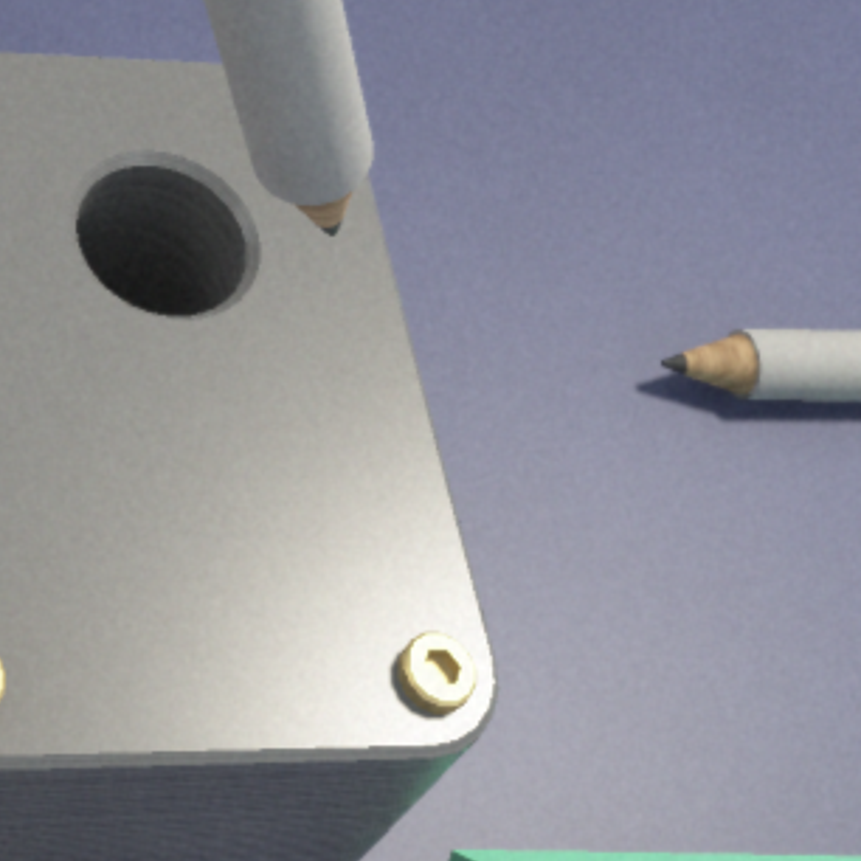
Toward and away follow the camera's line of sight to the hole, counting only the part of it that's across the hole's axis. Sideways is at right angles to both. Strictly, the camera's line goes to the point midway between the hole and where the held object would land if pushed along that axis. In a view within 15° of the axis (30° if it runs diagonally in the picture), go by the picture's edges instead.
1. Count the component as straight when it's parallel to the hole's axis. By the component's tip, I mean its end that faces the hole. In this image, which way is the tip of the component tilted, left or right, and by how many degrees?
Right, 22 degrees
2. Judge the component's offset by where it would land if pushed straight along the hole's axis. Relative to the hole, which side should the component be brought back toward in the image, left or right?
Left
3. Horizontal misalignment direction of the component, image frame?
right
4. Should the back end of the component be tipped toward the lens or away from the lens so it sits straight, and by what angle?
Away from the lens, 15°
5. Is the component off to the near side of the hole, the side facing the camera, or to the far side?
near
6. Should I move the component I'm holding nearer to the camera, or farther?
I should move it farther.
